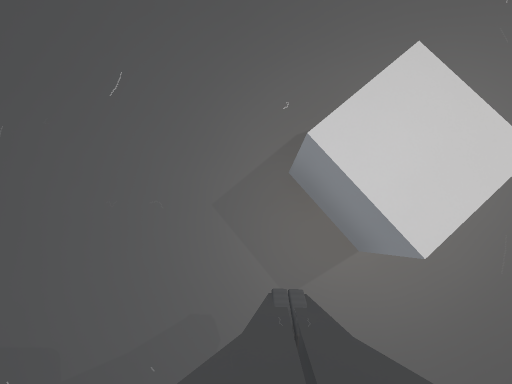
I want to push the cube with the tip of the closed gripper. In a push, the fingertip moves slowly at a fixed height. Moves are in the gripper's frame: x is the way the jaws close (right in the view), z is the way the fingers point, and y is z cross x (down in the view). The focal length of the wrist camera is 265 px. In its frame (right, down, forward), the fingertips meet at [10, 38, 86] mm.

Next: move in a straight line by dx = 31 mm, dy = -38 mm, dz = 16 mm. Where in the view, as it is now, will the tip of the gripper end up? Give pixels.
[375, 186]

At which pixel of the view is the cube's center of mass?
[383, 164]

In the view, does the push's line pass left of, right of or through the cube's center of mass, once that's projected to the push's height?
Through it

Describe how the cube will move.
It slides along with almost no turn.
